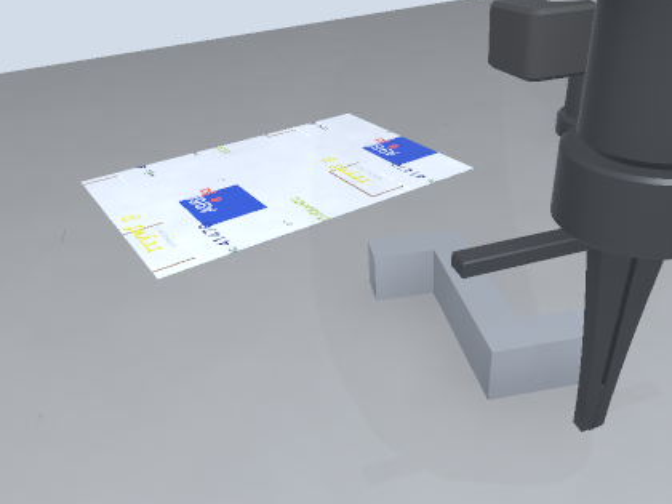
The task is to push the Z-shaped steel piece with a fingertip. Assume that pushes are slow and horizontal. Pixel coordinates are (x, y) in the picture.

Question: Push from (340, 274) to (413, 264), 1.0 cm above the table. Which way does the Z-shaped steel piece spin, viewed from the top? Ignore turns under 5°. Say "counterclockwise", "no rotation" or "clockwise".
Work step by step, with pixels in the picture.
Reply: In the picture, it goes mostly right.
The center of mass is at (470, 304). Projected to the push's height, it's at (470, 312).
The push's line passes above the center of mass.
Pushing right, above the center of mass, turns it clockwise.
Answer: clockwise
